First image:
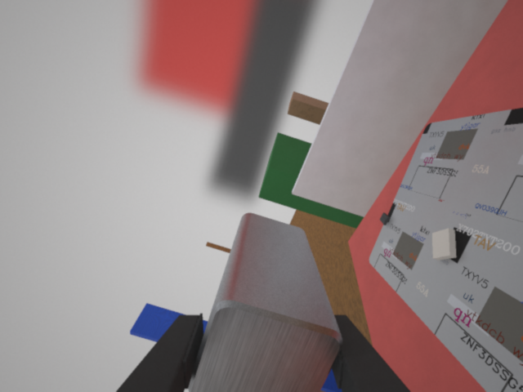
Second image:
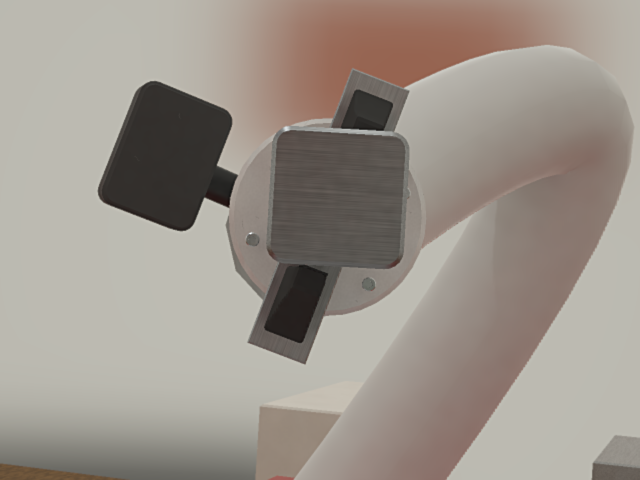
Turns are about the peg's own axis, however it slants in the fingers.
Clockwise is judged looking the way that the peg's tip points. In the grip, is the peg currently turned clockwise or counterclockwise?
clockwise
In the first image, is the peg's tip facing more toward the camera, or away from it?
away
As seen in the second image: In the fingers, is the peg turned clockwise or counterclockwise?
counterclockwise
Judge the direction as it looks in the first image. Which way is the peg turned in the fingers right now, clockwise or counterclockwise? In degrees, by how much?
clockwise, 18°
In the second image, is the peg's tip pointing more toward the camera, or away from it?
toward
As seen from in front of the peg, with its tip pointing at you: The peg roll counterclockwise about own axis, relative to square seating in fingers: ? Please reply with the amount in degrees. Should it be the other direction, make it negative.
18
